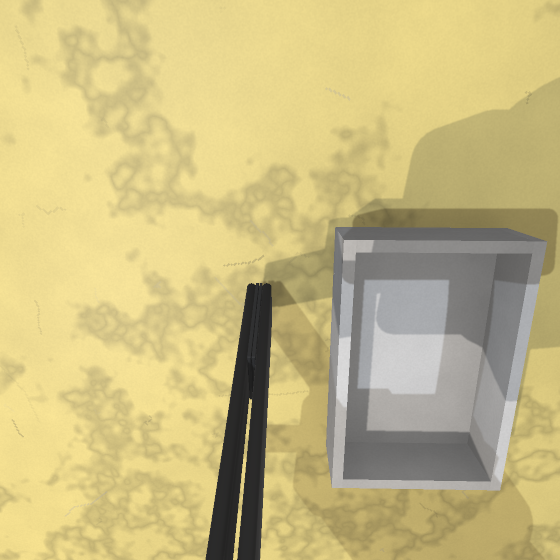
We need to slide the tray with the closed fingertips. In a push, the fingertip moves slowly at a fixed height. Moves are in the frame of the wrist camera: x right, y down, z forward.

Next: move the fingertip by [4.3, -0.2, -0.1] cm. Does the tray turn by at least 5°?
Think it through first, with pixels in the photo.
The push goes from [260, 301] to [376, 296].
In the photo, it goes mostly right.
The center of mass is at [415, 355].
The push's line passes above the center of mass.
Pushing right, above the center of mass, turns it clockwise.
Answer: Yes.
